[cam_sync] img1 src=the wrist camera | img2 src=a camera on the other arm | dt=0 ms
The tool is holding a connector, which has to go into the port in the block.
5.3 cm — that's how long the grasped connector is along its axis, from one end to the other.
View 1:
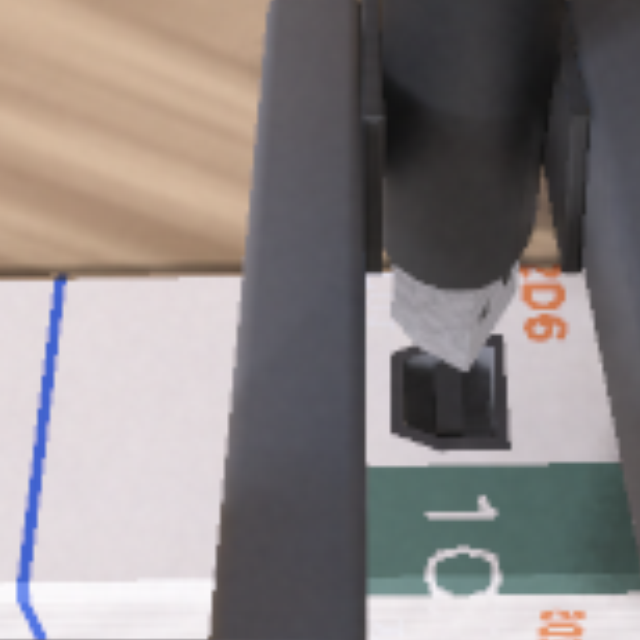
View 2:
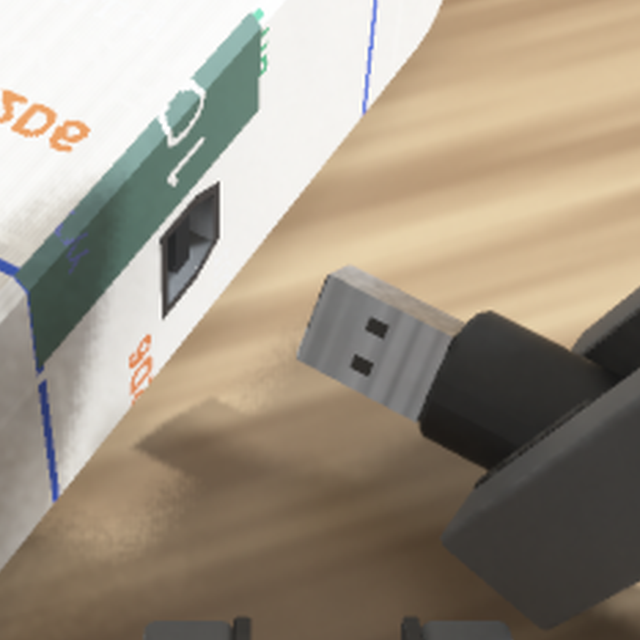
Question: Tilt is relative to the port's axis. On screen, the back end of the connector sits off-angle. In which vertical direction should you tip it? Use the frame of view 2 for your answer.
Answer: Up
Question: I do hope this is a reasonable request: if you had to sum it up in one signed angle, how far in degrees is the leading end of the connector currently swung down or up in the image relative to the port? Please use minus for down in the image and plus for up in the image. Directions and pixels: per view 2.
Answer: +3°
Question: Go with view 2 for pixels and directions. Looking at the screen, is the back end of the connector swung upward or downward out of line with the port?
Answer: downward
